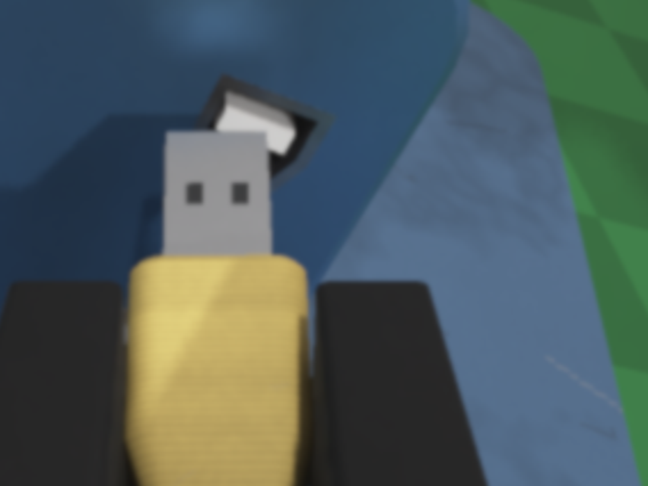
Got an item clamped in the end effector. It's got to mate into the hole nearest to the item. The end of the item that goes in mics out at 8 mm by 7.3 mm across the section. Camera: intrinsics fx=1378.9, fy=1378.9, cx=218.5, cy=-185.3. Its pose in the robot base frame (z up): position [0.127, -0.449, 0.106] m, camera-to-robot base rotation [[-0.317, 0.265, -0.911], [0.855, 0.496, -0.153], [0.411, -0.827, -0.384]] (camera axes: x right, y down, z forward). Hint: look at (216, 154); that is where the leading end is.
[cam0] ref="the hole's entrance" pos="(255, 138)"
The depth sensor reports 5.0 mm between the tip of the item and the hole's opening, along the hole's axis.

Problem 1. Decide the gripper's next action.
Tilt the item's rear end 19° toward the viewer, pivoting on its leading end. Roll it 24° clockwise, as seen from its rear end. Shift the item 3.2 mm to the right and 2.3 mm away from the viewer. Then guide it straight in.
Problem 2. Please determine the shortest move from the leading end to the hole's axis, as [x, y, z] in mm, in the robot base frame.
[-1.4, 3.7, -0.7]
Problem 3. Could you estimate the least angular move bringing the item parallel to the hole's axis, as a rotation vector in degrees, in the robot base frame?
[6, -16, -9]
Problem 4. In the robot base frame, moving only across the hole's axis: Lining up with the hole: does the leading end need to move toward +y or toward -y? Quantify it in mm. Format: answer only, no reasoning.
3.7 mm +y
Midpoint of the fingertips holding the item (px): (219, 388)
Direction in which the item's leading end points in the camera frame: [-0.01, -0.70, 0.72]
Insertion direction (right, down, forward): [0.00, -0.42, 0.91]
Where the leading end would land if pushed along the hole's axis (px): (216, 116)
